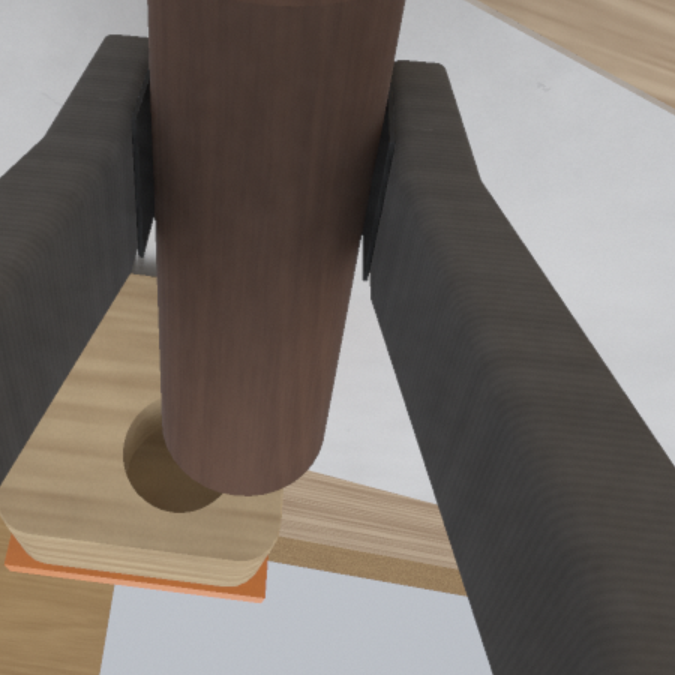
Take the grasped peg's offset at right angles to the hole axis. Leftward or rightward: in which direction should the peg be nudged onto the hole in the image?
Leftward
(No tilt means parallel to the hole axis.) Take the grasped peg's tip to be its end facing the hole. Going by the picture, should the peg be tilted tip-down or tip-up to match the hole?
tip-up
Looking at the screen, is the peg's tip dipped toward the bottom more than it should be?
Yes
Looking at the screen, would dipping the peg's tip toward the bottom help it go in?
No
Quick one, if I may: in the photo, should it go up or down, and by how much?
Up, 12.8 mm
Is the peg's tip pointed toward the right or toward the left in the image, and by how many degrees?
Toward the right, 2°
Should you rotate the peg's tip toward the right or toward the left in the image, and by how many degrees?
Toward the left, 2°
